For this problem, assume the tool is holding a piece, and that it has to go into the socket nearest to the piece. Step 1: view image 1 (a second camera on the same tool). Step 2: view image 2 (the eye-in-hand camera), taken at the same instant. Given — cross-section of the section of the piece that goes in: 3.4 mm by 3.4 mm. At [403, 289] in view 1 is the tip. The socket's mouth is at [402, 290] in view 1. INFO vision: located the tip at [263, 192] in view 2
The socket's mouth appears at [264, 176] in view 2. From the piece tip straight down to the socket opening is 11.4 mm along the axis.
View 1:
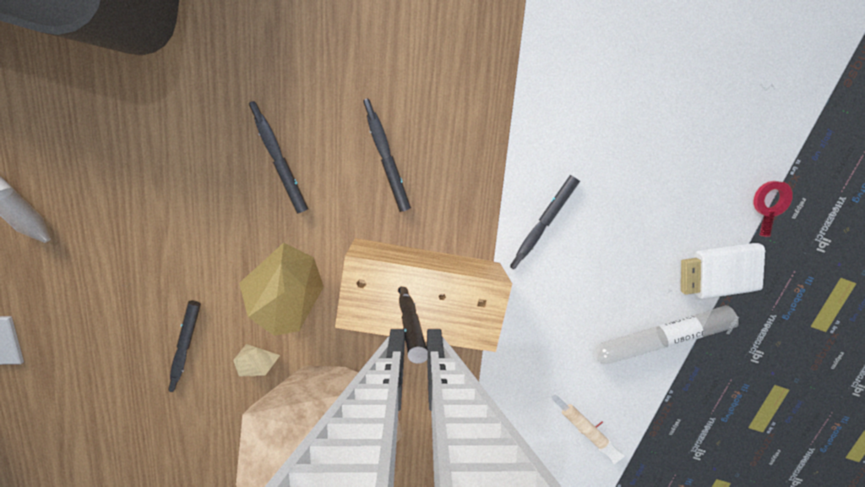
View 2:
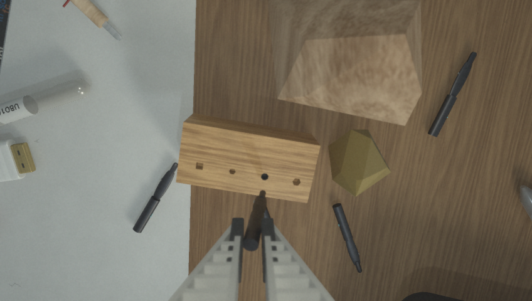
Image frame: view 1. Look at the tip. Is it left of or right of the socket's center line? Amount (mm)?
1 mm right

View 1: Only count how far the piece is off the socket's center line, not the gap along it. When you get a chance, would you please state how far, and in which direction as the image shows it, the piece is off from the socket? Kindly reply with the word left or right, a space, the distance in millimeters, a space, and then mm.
right 1 mm

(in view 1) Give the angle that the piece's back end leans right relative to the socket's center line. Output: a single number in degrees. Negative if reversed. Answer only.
6

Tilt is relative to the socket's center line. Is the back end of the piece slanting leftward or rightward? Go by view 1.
It slants rightward.

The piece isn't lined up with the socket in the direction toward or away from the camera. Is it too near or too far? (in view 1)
Too near

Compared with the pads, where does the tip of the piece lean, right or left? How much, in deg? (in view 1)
6° left
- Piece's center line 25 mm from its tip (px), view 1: [409, 313]
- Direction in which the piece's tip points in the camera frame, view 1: [-0.14, -0.26, 0.95]
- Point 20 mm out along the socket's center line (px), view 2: [265, 189]
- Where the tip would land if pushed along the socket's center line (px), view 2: [262, 184]
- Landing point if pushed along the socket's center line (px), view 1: [404, 280]

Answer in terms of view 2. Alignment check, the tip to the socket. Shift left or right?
Right

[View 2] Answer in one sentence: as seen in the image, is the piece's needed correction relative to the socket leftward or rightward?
Its needed correction is rightward.
